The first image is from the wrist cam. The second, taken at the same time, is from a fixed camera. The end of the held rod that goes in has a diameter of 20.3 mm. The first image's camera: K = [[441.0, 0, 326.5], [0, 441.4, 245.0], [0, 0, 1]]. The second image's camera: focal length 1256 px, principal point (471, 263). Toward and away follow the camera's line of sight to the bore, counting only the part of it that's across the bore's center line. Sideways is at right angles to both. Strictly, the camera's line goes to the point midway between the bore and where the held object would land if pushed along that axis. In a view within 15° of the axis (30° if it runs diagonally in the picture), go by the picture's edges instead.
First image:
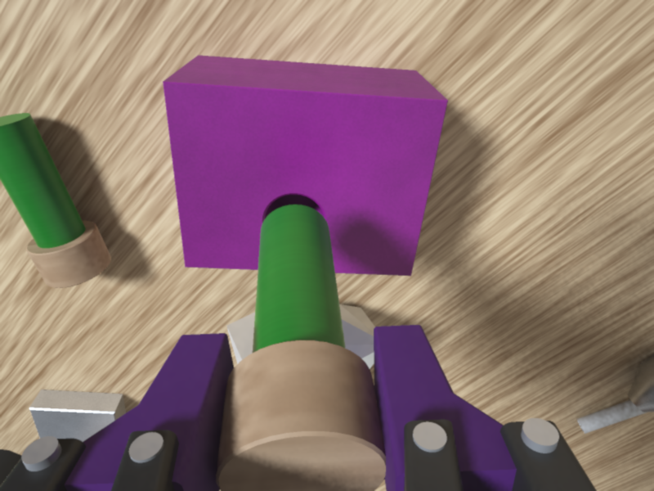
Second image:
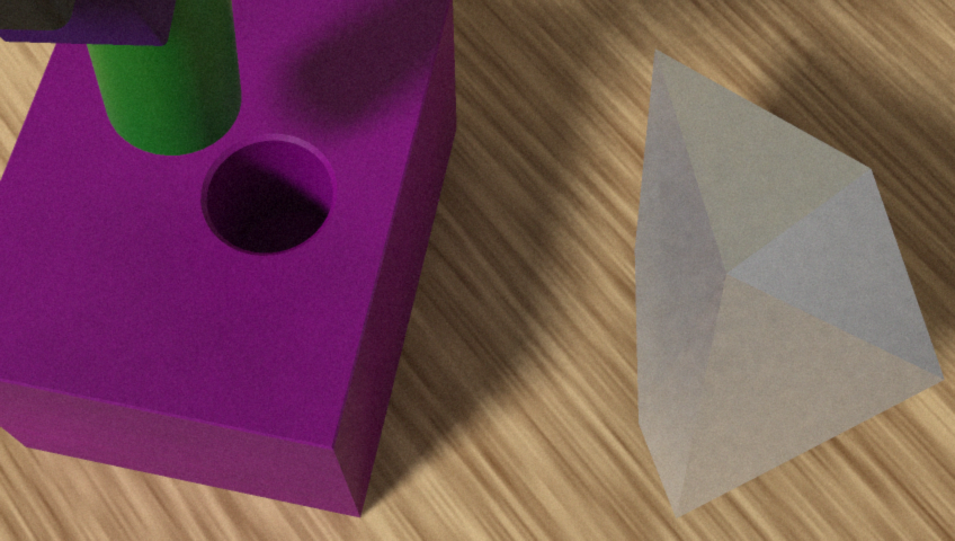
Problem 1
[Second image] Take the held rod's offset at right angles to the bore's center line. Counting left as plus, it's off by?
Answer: 9 mm
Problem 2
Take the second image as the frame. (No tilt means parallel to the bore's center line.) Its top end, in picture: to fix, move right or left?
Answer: left
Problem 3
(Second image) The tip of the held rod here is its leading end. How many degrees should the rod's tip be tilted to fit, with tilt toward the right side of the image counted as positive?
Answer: 6°
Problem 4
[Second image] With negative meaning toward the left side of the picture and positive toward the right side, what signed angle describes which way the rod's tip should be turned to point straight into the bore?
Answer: +6°
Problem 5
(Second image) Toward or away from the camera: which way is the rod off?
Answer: Away from the camera
